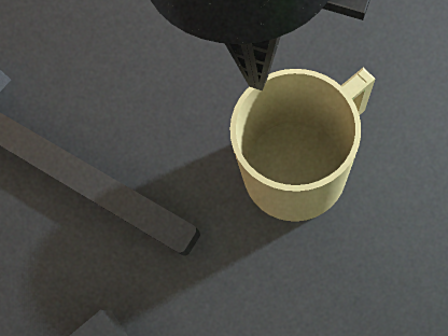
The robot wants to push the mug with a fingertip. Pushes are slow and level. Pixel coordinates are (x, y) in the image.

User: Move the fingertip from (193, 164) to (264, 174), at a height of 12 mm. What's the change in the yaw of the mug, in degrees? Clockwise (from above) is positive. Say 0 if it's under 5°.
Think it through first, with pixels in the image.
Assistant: In the image, it goes mostly right.
The center of mass is at (301, 147). Projected to the push's height, it's at (301, 158).
The push's line passes below the center of mass.
Pushing right, below the center of mass, turns it counterclockwise.
Answer: -14
